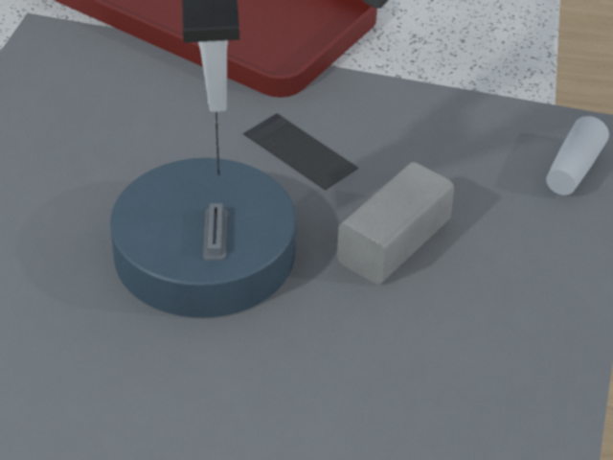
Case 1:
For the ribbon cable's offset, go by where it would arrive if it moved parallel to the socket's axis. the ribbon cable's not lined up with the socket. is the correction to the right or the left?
to the left
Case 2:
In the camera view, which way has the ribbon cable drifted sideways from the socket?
To the right
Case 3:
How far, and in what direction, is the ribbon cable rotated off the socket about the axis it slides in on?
4 degrees counterclockwise
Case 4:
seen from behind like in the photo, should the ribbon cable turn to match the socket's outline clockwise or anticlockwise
clockwise
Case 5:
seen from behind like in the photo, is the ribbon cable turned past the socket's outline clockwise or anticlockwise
anticlockwise
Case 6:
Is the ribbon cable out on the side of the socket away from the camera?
Yes
